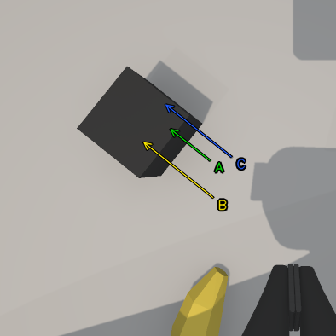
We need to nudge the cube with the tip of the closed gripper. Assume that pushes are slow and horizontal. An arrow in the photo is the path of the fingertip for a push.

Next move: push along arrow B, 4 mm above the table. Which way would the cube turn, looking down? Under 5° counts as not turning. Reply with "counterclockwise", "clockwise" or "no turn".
clockwise
